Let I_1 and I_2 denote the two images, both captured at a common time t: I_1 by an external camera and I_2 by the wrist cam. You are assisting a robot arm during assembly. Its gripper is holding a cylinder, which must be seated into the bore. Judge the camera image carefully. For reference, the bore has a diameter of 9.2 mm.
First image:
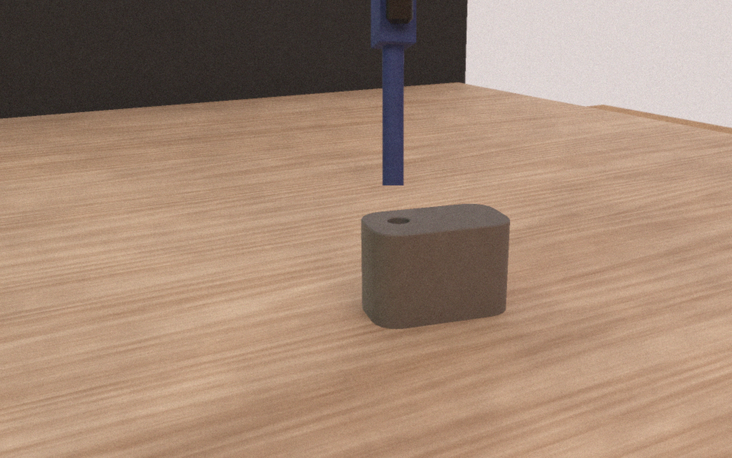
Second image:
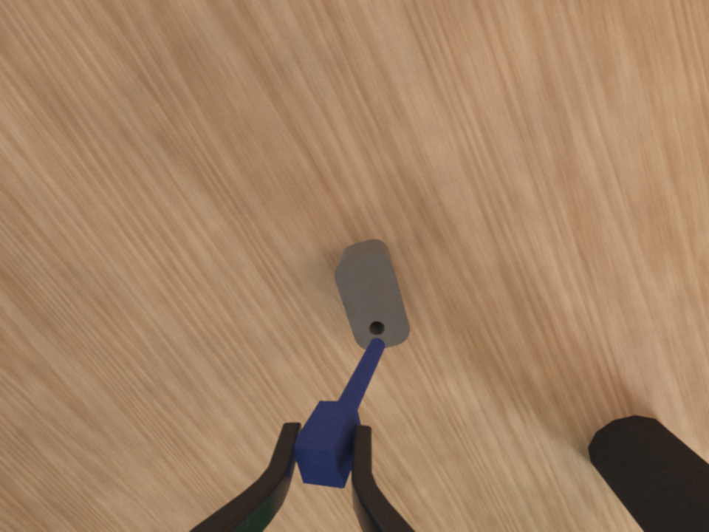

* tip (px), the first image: (393, 185)
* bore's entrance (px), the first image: (398, 220)
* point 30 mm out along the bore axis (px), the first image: (398, 148)
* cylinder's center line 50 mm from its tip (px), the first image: (393, 61)
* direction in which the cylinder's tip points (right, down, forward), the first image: [0.00, 1.00, 0.04]
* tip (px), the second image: (377, 344)
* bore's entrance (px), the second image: (376, 328)
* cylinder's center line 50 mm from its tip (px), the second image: (347, 406)
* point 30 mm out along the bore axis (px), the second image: (377, 356)
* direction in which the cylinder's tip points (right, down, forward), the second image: [0.31, -0.27, 0.91]
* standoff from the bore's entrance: 14.8 mm
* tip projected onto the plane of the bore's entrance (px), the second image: (376, 331)
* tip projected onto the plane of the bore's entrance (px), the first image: (393, 220)

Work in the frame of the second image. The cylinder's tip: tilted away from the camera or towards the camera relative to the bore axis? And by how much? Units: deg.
away, 1°

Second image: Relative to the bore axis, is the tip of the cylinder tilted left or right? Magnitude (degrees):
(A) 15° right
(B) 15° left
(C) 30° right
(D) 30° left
A

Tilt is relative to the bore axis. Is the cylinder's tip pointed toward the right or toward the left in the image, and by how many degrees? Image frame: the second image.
Toward the right, 15°

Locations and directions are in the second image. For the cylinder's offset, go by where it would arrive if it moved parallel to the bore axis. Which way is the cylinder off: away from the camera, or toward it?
away

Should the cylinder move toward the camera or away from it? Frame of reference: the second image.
toward

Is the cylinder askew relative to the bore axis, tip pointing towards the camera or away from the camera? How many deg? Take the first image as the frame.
towards, 15°
